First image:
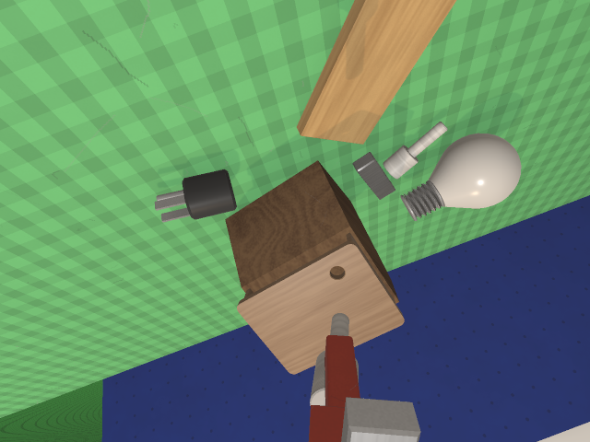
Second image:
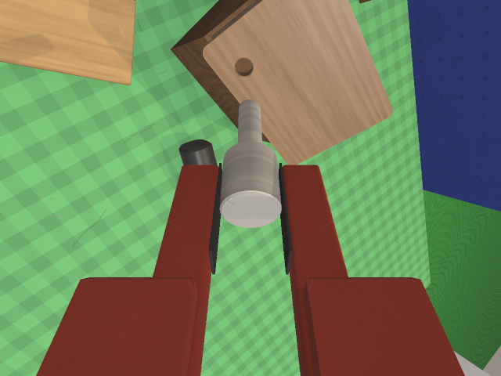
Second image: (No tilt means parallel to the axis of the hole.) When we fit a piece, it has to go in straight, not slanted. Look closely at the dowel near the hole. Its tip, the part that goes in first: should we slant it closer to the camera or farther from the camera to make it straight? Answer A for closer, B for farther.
B
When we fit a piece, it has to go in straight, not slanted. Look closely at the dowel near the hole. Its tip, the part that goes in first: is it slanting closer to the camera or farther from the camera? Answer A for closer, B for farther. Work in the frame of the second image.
A
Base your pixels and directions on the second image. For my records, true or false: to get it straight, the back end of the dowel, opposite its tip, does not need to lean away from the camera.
True
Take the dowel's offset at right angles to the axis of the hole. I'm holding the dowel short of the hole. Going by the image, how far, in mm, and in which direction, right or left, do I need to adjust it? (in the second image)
3.0 mm, left
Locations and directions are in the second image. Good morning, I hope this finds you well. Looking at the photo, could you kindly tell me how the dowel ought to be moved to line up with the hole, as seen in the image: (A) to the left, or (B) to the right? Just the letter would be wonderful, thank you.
A
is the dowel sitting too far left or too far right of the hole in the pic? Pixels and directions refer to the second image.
too far right
